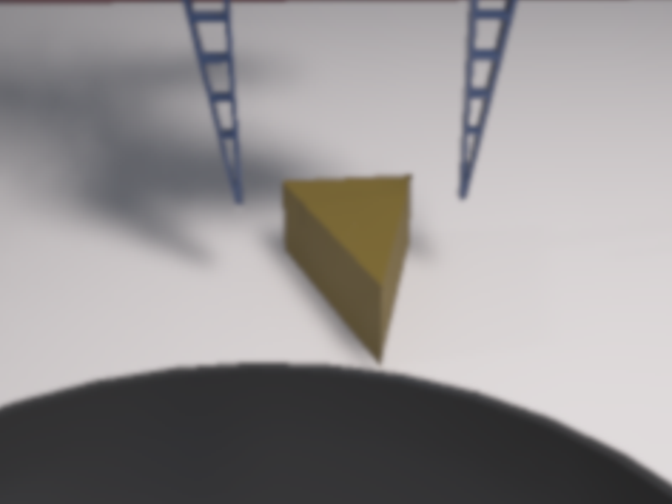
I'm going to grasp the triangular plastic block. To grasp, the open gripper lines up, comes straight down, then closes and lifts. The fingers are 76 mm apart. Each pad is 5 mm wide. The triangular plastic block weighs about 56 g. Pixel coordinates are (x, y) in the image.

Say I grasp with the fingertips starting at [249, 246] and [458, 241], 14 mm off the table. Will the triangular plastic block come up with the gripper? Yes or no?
Yes
